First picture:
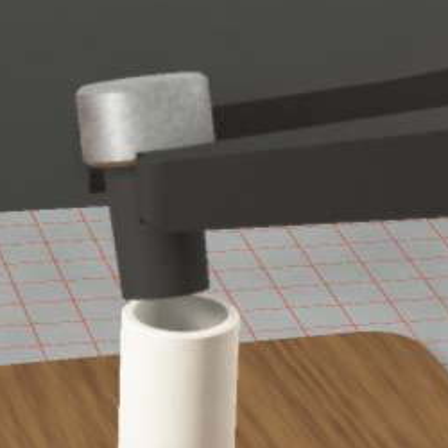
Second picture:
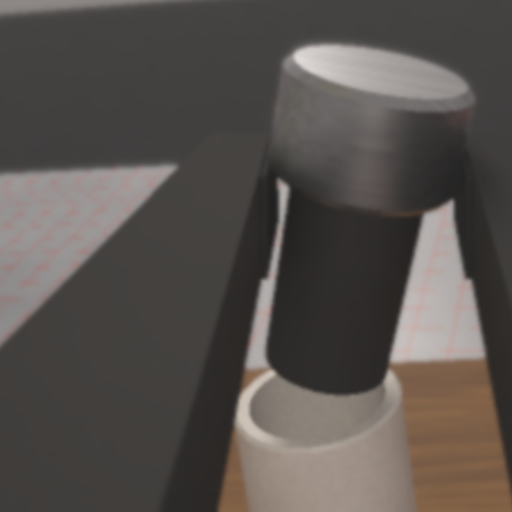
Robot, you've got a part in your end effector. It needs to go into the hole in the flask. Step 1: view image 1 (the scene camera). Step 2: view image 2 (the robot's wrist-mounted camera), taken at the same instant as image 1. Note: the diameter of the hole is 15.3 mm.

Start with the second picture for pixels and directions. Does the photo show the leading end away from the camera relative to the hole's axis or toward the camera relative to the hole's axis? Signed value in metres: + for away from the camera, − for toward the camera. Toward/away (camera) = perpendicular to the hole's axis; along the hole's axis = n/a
0.0019
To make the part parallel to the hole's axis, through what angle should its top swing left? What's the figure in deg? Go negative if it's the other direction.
17
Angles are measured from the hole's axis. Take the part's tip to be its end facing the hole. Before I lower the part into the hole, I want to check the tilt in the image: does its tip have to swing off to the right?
Yes
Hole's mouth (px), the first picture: (180, 312)
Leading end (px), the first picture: (166, 292)
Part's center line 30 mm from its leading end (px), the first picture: (143, 105)
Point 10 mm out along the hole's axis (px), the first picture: (182, 254)
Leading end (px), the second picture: (326, 360)
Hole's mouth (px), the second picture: (317, 397)
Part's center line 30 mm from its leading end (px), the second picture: (374, 107)
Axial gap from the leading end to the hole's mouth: 0.0032 m
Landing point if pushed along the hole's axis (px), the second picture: (329, 386)
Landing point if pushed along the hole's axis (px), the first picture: (165, 311)
